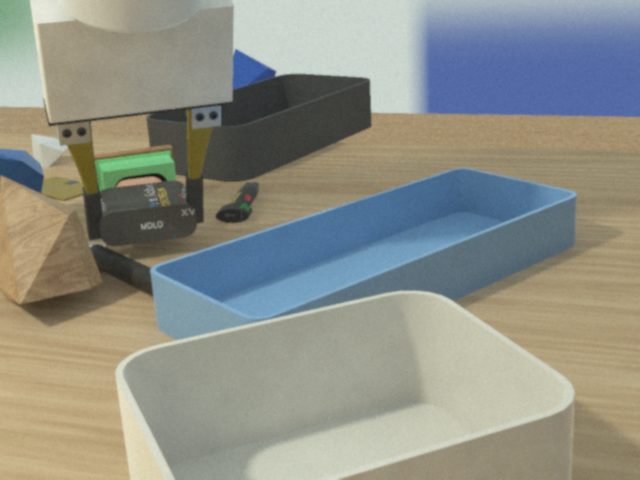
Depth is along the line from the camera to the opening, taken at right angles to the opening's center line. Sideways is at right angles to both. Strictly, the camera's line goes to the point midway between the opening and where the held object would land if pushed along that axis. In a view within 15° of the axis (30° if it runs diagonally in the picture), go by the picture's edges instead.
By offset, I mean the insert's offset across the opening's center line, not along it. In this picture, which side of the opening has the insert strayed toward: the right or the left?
It has strayed toward the left.

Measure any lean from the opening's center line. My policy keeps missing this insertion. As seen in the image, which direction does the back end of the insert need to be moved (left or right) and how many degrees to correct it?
Right, 5.8 degrees

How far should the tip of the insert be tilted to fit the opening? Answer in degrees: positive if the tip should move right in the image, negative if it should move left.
-5.8°

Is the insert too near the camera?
Yes

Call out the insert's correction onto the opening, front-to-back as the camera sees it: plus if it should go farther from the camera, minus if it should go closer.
+8.6 mm

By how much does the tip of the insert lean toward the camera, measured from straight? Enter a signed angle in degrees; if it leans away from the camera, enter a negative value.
2.1°

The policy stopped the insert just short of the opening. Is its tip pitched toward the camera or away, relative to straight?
Its tip is pitched toward the camera.

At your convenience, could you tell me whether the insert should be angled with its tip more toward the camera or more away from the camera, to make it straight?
Away
